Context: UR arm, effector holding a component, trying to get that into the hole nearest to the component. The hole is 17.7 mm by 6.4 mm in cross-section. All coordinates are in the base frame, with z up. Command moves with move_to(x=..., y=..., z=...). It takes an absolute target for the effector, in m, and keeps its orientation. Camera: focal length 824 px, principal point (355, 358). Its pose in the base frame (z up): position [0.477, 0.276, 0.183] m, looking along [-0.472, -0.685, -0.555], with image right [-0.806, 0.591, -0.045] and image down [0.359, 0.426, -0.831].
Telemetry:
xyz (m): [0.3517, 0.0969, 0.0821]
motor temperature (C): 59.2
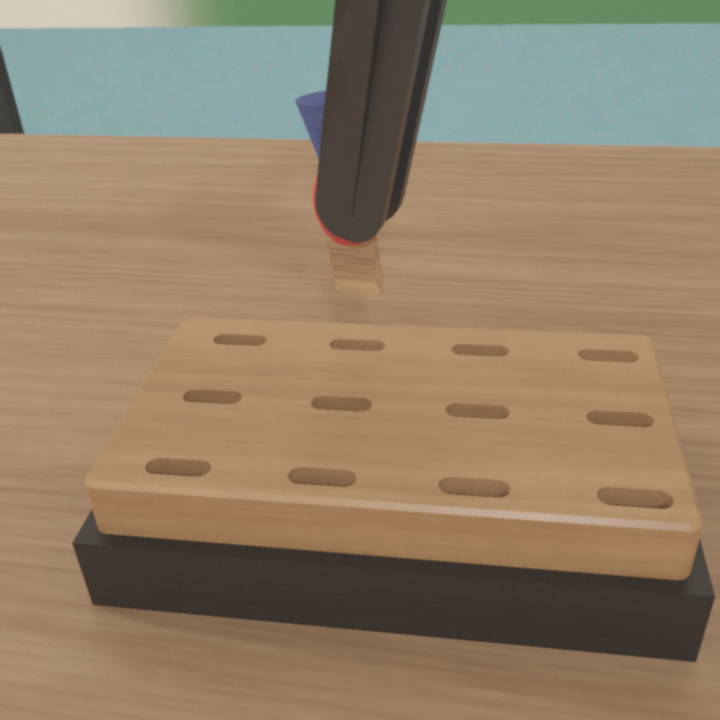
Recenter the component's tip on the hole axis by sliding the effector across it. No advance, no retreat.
move_to(x=0.3538, y=0.0970, z=0.0821)
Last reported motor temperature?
59.2 C
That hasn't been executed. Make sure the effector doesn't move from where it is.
move_to(x=0.3517, y=0.0969, z=0.0821)
